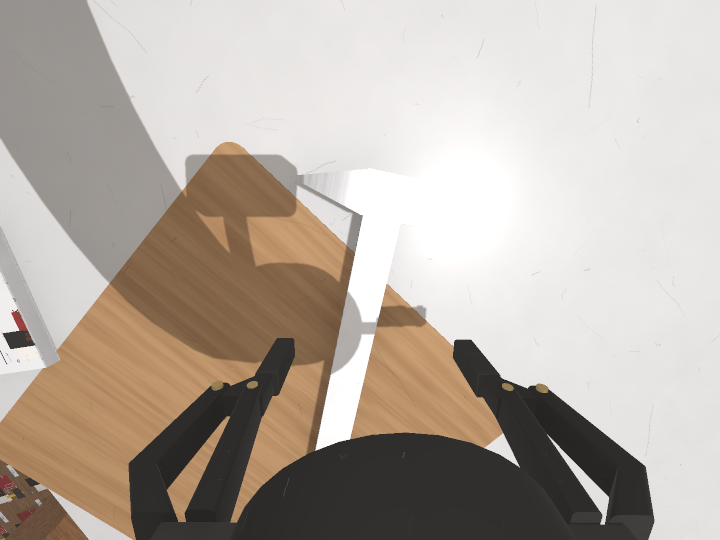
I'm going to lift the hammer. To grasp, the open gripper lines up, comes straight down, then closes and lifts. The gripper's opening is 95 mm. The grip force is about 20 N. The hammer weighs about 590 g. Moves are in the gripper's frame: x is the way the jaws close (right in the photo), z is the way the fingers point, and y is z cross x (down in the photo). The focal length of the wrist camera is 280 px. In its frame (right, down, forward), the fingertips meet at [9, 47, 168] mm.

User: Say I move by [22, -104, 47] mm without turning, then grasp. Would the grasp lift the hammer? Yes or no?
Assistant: No

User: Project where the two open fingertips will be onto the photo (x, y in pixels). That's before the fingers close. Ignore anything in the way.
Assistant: [336, 173] and [476, 174]
